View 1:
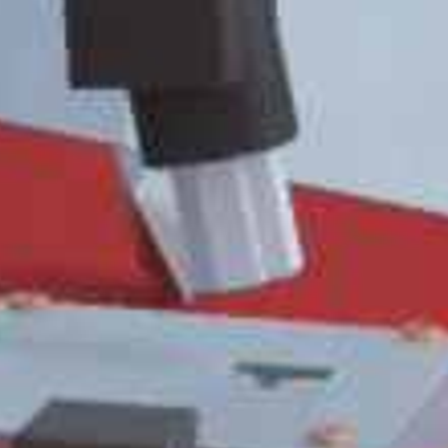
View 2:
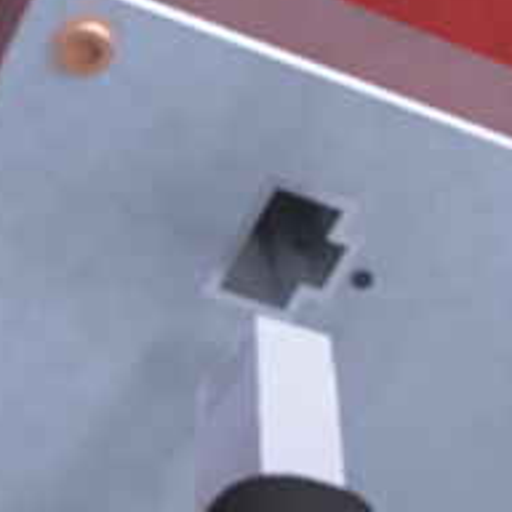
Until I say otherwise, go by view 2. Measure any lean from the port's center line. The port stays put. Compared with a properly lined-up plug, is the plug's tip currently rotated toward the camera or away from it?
The tip is rotated 12° toward the camera.

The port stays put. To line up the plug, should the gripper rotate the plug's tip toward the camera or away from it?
Rotate the tip 12° away from the camera.

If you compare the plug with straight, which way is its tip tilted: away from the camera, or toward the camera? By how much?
Toward the camera, 12 degrees

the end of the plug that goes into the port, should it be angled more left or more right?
left

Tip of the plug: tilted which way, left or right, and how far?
8° to the right

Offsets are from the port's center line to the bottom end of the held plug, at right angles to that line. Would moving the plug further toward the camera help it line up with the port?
Yes

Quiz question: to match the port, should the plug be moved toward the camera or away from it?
Toward it

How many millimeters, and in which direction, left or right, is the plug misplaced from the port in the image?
3.6 mm, left

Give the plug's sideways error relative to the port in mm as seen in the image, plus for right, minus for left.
-3.6 mm

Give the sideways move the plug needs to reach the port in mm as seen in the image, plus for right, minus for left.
+3.6 mm
